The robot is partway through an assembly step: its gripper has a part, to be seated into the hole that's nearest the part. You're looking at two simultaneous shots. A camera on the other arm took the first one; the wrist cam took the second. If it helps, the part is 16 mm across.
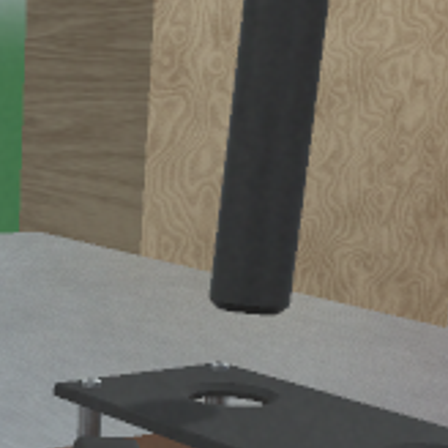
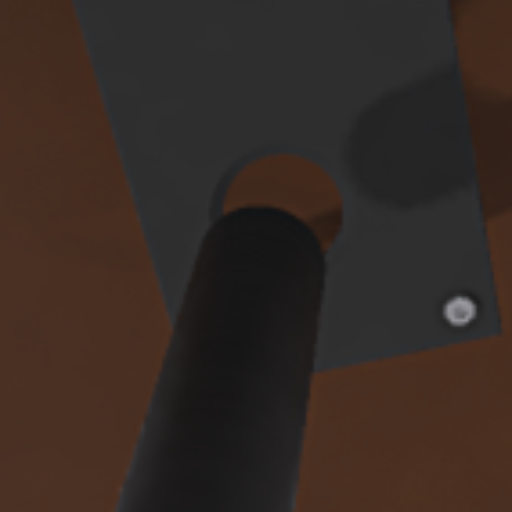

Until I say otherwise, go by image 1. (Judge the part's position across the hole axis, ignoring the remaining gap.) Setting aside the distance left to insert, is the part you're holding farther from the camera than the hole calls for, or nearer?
Farther
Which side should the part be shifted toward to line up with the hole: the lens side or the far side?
the lens side
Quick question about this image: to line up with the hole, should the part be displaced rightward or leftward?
It should be displaced leftward.
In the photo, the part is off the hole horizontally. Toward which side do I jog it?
The left side
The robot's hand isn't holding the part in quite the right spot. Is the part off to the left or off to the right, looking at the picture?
It's off to the right.
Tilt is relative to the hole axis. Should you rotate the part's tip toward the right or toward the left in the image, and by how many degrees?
Toward the right, 3°
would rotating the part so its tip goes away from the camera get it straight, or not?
yes
